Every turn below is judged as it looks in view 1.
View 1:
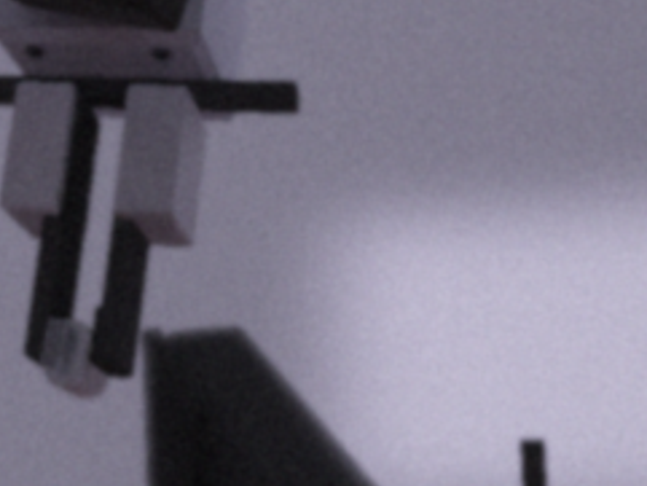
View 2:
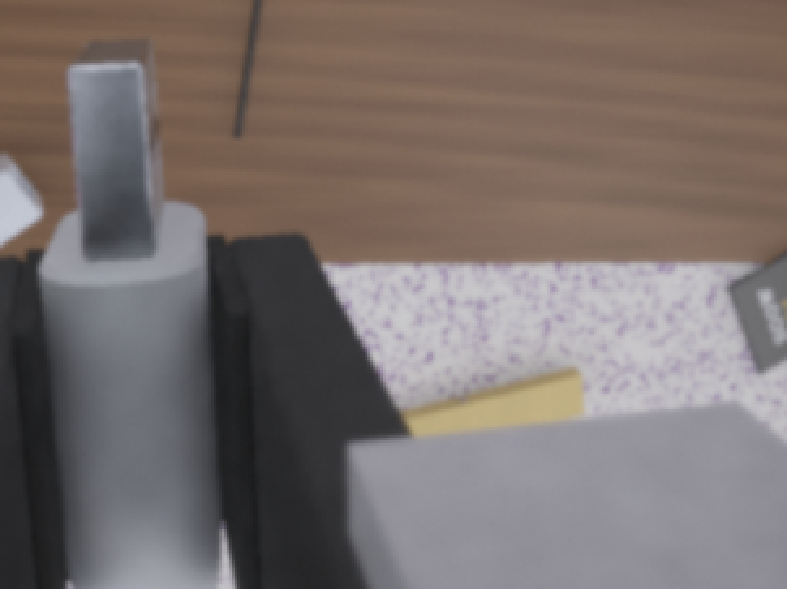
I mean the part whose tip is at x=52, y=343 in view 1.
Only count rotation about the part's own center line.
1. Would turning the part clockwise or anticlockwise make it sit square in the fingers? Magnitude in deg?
Anticlockwise, 5.1 deg

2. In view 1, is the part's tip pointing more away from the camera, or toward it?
Toward
